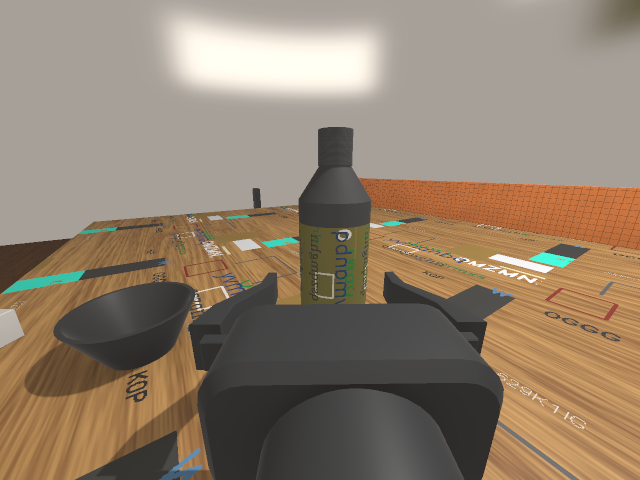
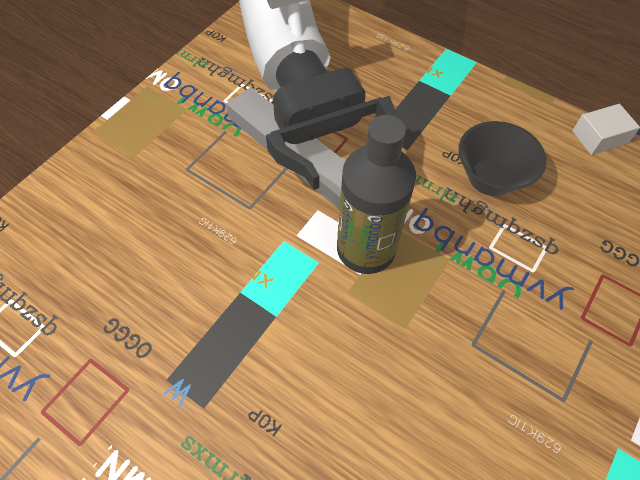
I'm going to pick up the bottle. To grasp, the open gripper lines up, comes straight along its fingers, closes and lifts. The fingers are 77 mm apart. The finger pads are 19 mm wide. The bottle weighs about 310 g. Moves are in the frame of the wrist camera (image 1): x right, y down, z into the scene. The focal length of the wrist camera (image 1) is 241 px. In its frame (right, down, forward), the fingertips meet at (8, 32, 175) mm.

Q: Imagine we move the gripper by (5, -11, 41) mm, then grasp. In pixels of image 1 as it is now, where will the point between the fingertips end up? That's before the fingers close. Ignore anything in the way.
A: (333, 263)

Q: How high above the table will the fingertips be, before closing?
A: 70 mm

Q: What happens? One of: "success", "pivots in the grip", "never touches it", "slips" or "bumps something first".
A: success
